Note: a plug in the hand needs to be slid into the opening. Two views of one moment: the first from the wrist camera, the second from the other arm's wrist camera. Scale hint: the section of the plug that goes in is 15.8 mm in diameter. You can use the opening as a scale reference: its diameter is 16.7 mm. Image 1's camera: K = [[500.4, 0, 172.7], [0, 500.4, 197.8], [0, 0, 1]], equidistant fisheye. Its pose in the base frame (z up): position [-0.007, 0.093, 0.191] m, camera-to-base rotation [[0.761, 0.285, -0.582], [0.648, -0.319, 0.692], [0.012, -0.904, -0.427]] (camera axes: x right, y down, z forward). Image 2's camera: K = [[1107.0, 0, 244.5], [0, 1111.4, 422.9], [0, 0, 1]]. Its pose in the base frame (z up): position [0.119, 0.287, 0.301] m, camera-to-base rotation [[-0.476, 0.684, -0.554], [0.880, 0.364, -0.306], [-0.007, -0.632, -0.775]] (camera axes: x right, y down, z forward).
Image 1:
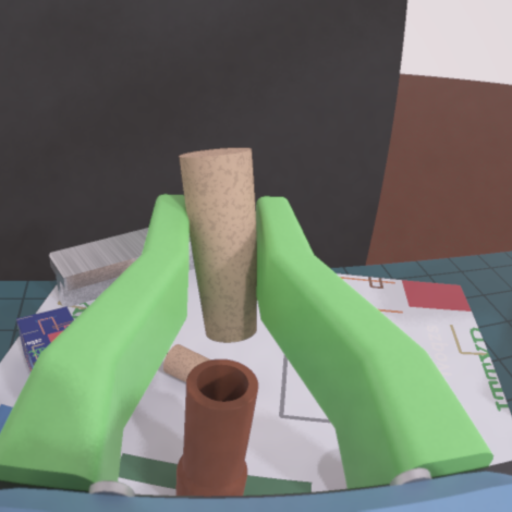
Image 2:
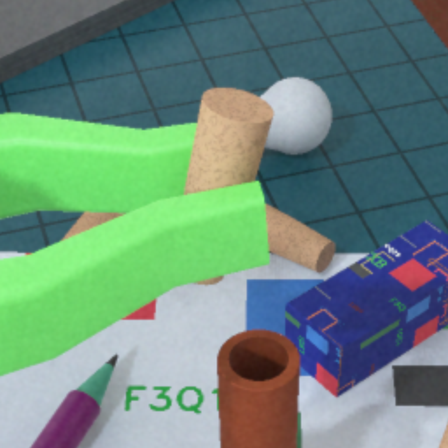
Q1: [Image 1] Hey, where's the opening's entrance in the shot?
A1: (222, 382)
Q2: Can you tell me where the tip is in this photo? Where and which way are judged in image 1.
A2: (231, 331)
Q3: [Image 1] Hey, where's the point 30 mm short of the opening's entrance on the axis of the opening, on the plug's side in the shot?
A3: (230, 309)
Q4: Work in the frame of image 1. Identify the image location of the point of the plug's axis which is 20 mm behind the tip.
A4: (225, 256)
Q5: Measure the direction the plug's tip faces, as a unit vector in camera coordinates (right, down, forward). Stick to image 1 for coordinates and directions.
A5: [0.11, 0.98, 0.17]
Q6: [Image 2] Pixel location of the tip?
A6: (198, 269)
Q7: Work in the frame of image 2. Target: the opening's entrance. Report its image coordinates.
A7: (258, 358)
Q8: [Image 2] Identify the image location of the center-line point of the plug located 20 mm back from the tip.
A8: (215, 201)
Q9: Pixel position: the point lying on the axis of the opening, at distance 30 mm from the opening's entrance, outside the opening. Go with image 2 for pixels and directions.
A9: (258, 279)
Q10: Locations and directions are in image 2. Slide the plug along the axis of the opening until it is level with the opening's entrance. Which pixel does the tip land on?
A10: (203, 363)
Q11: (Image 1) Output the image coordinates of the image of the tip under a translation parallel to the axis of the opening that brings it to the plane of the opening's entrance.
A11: (221, 418)
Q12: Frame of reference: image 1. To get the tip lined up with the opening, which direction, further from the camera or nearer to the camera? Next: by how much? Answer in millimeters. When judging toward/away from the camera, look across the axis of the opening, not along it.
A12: 15.3 mm further
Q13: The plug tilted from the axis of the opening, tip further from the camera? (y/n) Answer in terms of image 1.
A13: no
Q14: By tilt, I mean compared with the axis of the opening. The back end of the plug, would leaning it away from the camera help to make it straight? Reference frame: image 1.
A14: No
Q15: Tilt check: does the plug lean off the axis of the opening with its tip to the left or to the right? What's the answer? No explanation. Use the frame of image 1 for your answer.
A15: right
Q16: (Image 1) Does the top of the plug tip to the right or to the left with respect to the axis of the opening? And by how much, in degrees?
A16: 9 degrees left
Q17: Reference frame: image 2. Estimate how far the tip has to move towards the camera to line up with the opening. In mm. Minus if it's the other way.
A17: -1.3
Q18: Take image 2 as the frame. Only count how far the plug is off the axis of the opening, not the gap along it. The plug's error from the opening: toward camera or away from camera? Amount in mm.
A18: Toward camera, 1.3 mm.
